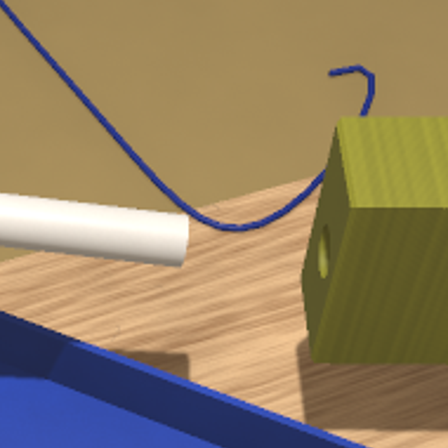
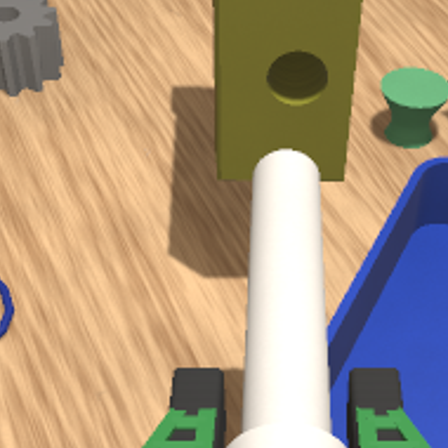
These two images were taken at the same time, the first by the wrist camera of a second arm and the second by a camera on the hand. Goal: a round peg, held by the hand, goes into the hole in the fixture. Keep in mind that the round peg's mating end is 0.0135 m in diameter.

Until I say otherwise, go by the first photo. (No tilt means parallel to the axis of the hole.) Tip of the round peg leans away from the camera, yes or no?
Yes
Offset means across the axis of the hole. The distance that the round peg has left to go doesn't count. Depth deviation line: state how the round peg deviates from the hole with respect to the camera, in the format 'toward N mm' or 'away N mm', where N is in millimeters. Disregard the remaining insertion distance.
away 3 mm
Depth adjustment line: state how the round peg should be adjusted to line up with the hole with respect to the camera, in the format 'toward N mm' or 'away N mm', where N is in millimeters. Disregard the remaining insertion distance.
toward 3 mm
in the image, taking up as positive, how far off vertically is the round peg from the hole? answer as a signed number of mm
+2 mm
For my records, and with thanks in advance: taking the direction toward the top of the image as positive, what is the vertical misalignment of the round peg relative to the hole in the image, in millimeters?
+2 mm
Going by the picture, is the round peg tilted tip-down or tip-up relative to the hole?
tip-down
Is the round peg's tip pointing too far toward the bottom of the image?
Yes
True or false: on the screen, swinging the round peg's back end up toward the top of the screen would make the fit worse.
True
